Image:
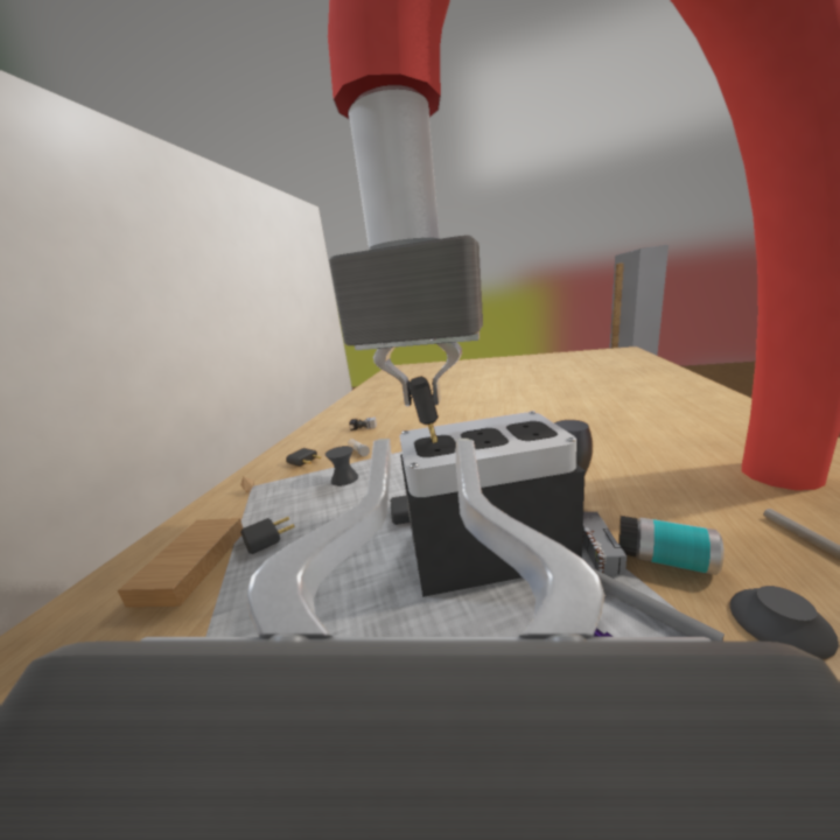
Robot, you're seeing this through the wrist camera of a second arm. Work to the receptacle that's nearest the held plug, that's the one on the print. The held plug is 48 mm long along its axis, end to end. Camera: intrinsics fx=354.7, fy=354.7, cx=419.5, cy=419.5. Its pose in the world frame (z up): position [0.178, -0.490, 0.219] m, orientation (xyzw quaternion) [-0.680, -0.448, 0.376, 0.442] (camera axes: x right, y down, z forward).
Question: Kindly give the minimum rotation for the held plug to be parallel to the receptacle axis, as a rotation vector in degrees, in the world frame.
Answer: [-8, 5, 0]
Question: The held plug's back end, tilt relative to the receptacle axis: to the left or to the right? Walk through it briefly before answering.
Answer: Leading end at [433, 438]
30 mm back along its center line: [423, 402]
If it were straight, that would be at [429, 401]
The difference has a component of 6.0 px to the left
At about 1.3 px/mm, that's 6.0 / 1.3 = 4.6 mm
Its back end leans asin(4.6 / 30) = 9° that way, so its leading end points to the right
Answer: left
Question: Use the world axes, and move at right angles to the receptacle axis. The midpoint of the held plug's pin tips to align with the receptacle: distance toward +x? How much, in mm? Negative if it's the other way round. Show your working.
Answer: Move to the right ≈ 0.6 mm, along [0.32, 0.95, 0.00]
Move away from the viewer ≈ -6.3 mm, along [-0.95, 0.32, 0.00]
x: 0.6 × 0.32 + -6.3 × -0.95 = 6.2 mm
Answer: 6.2
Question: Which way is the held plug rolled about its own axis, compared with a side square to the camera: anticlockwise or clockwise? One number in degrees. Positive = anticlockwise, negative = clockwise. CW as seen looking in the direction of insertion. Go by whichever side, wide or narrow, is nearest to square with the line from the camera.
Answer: 1
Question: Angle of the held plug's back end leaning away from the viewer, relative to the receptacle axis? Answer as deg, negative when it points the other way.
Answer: 3
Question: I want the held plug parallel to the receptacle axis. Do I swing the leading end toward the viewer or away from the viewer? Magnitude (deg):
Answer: away, 3°
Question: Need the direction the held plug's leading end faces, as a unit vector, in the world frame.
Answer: [0.09, 0.13, -0.99]
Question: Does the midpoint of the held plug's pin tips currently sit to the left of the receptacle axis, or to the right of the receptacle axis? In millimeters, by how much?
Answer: left, 0.6 mm
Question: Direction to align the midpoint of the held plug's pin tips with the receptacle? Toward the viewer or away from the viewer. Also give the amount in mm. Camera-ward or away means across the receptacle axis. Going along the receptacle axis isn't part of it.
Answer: Unclear from this view: probably between 14.0 mm toward and 4.0 mm toward. A closer look or another angle would help.
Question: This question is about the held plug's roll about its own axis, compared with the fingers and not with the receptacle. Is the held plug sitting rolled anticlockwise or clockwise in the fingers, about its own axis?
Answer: anticlockwise
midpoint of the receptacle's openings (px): [435, 445]
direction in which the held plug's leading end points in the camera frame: [0.27, 0.92, 0.28]
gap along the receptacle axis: 3.7 mm
